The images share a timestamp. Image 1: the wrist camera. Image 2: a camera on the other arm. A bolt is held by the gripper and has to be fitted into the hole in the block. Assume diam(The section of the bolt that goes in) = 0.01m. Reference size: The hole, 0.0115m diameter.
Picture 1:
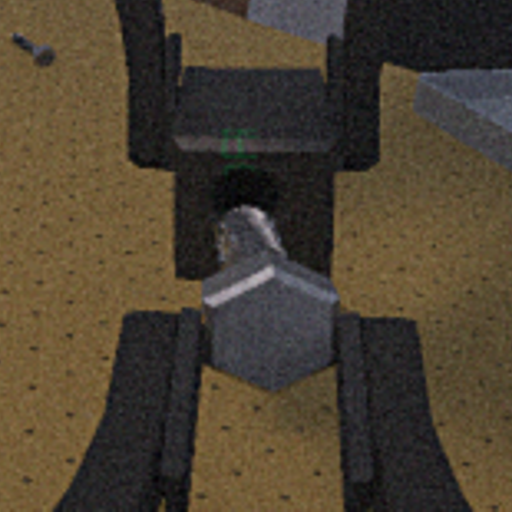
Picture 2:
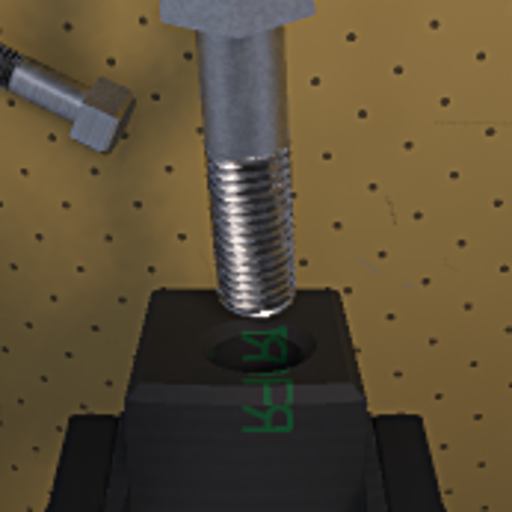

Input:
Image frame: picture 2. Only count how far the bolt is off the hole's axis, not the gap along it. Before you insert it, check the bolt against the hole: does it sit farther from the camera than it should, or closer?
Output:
Farther
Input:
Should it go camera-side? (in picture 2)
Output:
Yes.
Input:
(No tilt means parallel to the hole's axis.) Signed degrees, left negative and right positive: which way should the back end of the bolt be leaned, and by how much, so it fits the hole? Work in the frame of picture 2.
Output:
+3°
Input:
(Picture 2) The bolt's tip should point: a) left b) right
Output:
a
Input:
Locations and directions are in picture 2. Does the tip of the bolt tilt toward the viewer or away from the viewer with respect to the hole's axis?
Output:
Away
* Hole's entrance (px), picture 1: [245, 202]
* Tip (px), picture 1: [245, 232]
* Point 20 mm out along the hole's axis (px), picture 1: [246, 262]
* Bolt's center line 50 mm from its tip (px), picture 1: [271, 331]
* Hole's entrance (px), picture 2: [257, 344]
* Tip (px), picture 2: [257, 294]
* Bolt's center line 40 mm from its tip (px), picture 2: [239, 25]
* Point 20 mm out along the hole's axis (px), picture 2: [257, 208]
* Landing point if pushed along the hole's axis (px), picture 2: [257, 335]
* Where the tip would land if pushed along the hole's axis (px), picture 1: [245, 213]
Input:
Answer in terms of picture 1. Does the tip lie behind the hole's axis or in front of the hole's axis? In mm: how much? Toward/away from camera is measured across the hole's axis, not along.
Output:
Behind, 2.3 mm
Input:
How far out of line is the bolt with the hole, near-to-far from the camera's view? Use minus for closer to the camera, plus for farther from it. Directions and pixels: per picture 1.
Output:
+2.3 mm
